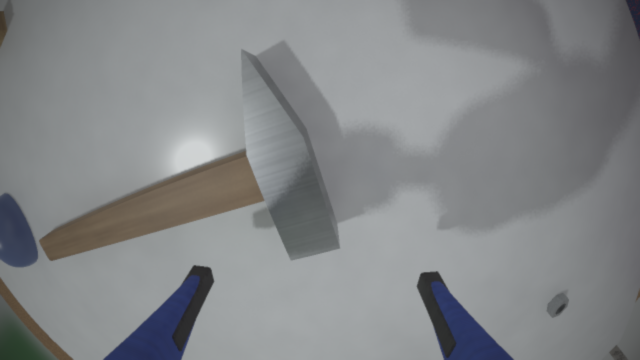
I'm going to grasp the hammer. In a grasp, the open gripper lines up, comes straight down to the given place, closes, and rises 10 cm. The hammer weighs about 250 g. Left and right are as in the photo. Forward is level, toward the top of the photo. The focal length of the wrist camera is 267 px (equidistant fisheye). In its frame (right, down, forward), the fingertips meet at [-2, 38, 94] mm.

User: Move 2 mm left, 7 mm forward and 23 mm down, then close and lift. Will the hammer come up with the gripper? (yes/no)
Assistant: yes

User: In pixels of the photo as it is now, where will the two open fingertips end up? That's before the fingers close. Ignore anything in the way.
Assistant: [222, 230] and [400, 235]

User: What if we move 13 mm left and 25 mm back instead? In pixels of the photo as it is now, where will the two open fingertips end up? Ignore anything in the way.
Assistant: [200, 313] and [378, 324]
